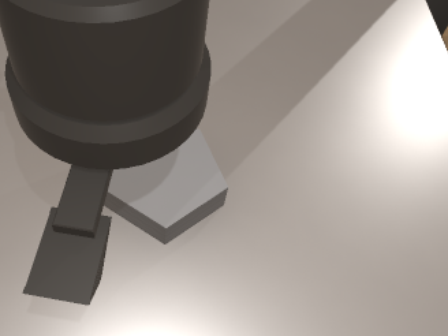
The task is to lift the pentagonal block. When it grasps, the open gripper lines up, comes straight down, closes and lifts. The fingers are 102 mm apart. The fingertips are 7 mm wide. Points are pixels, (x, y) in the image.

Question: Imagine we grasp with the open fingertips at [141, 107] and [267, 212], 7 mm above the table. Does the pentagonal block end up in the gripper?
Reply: No.
